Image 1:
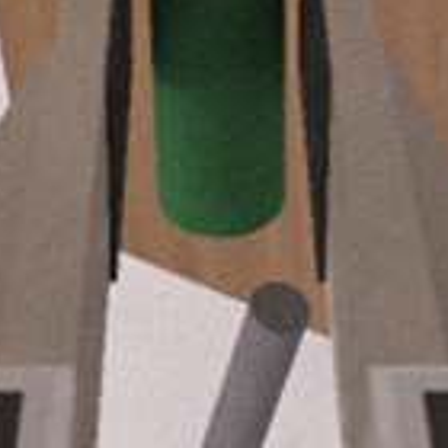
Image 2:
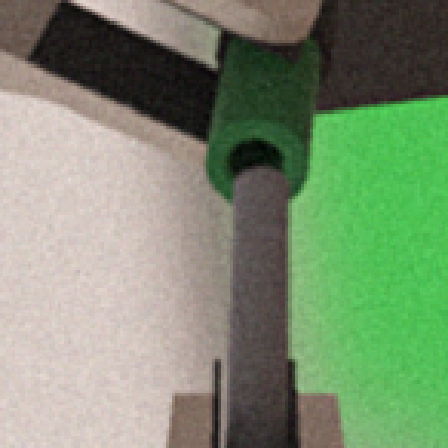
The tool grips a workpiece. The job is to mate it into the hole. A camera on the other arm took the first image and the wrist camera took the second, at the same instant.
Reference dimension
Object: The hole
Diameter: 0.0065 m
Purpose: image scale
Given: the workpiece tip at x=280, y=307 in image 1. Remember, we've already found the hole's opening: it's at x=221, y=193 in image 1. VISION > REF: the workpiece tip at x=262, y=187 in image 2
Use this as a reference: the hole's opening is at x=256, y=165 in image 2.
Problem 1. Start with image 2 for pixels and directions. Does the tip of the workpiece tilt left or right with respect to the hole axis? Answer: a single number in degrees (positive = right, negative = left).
-5
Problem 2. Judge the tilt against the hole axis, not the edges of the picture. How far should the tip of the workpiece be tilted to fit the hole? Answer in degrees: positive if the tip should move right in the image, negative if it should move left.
+5°
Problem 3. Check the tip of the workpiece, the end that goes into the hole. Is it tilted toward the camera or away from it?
Toward the camera
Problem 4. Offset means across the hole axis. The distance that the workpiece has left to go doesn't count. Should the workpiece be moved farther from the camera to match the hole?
Yes
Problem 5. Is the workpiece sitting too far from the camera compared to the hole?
No
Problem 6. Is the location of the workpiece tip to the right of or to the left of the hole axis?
Right
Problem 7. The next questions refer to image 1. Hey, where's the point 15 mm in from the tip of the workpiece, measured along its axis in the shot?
x=246, y=403
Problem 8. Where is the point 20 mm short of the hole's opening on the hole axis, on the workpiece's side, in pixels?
x=224, y=359
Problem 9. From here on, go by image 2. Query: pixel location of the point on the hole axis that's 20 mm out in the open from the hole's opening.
x=241, y=262
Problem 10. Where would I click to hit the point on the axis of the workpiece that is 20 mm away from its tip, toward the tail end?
x=258, y=336
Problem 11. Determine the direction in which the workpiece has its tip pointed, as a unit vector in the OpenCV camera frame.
[0.03, -0.71, 0.70]
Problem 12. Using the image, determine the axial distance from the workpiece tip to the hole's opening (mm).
13.1
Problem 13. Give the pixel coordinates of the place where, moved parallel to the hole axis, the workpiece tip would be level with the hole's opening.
x=271, y=127
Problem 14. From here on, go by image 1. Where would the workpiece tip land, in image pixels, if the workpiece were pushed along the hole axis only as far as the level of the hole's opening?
x=279, y=196
